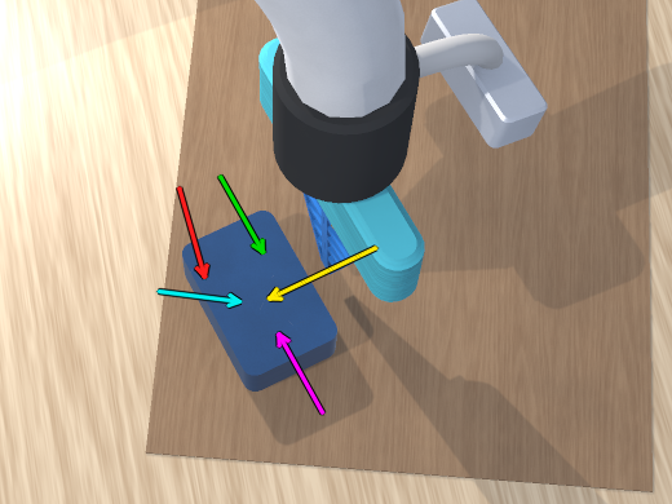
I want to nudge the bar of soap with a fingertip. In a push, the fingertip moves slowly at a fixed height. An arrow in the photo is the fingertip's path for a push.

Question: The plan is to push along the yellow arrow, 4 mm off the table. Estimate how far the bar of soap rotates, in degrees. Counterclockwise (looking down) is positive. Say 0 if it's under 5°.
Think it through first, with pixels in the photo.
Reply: The push goes from [375, 248] to [269, 298].
In the photo, it goes mostly left.
The center of mass is at [259, 300]. Projected to the push's height, it's at [259, 306].
The push's line passes through the center of mass.
Pushing left, through the center of mass, slides it with almost no turn.
Answer: 0
